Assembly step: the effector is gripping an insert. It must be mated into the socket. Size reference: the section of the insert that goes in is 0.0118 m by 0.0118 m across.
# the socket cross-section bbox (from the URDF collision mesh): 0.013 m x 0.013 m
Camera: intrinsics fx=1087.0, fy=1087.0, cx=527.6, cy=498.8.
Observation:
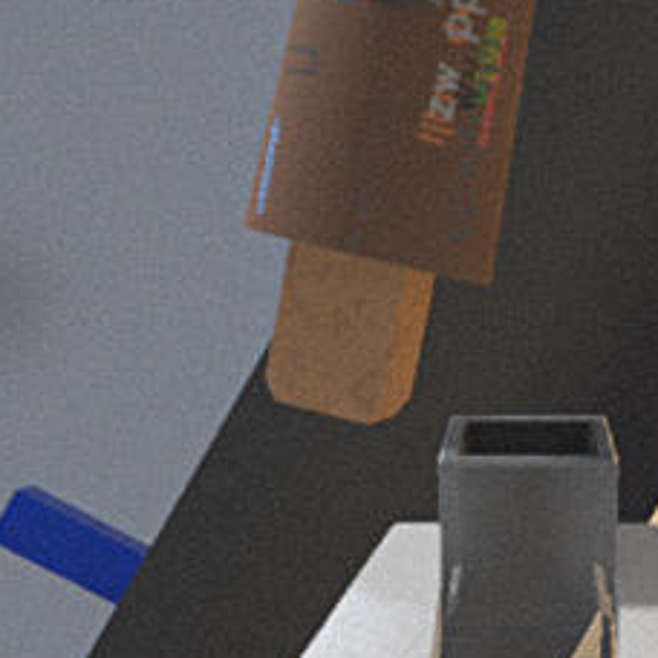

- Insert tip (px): (336, 408)
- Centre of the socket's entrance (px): (528, 436)
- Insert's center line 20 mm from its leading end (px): (374, 214)
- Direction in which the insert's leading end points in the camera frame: [-0.23, 0.95, 0.20]
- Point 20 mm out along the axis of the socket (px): (528, 232)
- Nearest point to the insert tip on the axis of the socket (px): (528, 418)
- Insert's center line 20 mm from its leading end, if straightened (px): (324, 208)
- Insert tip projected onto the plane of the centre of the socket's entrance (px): (337, 425)

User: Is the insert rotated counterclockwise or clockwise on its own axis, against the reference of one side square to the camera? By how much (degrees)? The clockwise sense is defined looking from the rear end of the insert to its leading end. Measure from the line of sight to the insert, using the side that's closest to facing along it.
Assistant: Clockwise, 17 degrees

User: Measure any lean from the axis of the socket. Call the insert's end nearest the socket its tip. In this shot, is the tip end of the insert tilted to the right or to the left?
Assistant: It's tilted to the left.

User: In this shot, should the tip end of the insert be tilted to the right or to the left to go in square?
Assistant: It should be tilted to the right.

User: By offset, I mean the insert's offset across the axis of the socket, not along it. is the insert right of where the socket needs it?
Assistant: no

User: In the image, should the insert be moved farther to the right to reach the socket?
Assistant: Yes

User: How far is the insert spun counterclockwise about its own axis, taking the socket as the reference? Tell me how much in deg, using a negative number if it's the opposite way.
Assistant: -9

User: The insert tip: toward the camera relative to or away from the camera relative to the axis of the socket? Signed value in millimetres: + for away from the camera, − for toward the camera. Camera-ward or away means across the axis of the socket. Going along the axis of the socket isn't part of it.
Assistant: +6.0

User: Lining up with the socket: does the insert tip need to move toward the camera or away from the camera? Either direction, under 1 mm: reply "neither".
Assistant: Toward

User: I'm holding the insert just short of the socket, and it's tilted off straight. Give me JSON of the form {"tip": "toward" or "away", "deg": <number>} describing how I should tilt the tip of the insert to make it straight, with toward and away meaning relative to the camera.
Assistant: {"tip": "away", "deg": 6}

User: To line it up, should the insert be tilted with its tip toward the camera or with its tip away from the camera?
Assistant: Tilt it 6° with its tip away from the camera.
